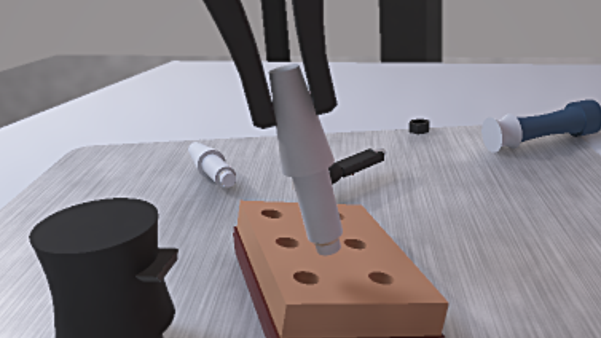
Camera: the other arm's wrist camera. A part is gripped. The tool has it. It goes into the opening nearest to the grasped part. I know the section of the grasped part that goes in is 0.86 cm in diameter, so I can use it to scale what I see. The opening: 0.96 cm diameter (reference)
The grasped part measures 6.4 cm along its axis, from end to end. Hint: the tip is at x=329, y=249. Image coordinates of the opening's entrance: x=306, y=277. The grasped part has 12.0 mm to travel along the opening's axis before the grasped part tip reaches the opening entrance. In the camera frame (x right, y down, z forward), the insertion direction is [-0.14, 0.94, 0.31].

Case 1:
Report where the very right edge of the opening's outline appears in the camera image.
x=320, y=280
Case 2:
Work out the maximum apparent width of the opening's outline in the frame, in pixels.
27
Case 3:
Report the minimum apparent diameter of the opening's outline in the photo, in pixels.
13
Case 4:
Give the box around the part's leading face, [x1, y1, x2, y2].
[317, 243, 340, 255]
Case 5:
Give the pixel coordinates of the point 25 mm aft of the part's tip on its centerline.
x=312, y=183
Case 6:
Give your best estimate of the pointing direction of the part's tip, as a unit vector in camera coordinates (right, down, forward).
[0.24, 0.91, 0.34]
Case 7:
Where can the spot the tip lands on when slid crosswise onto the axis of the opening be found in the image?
x=311, y=246
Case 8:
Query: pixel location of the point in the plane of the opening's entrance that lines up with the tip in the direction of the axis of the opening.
x=323, y=280
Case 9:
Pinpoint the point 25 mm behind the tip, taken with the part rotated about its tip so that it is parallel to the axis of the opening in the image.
x=340, y=181
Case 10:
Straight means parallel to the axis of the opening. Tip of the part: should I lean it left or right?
Left.
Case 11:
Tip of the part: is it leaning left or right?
Right.
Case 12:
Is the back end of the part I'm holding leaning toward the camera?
Yes.
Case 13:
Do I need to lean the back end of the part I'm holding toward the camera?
No.
